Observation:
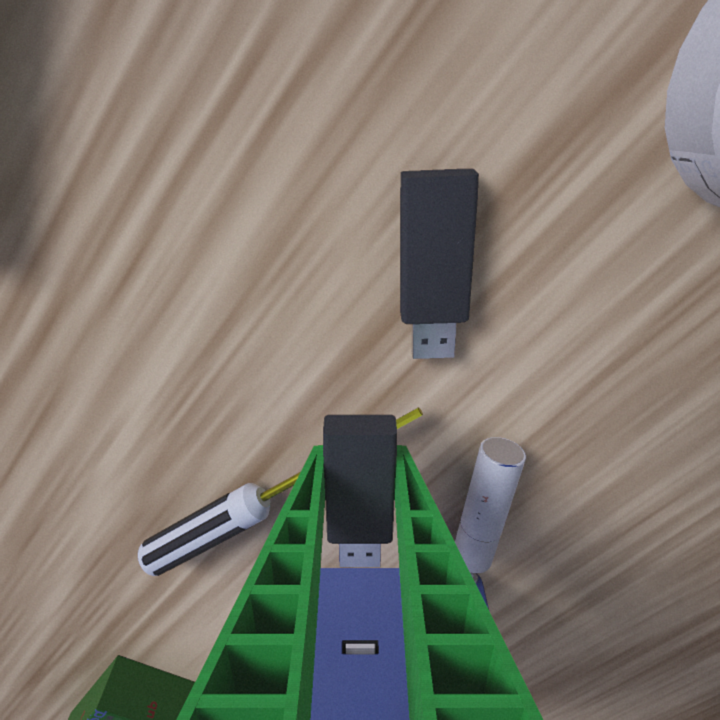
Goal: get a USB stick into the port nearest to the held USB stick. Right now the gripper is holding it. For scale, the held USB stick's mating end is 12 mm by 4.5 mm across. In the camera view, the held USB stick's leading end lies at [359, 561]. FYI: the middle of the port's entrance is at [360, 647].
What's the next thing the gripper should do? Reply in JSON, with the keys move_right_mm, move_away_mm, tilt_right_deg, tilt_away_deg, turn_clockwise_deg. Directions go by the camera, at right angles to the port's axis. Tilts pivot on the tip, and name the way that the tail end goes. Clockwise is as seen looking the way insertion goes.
{"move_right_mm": 0.1, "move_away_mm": 0.0, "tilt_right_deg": 0, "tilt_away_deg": 0, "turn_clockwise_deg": 0}
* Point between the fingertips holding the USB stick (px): [359, 462]
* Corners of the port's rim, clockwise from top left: [341, 639], [378, 639], [379, 654], [341, 654]
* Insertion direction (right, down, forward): [0.00, 0.86, 0.51]
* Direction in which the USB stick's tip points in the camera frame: [0.00, 0.86, 0.51]
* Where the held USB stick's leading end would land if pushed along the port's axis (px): [360, 647]
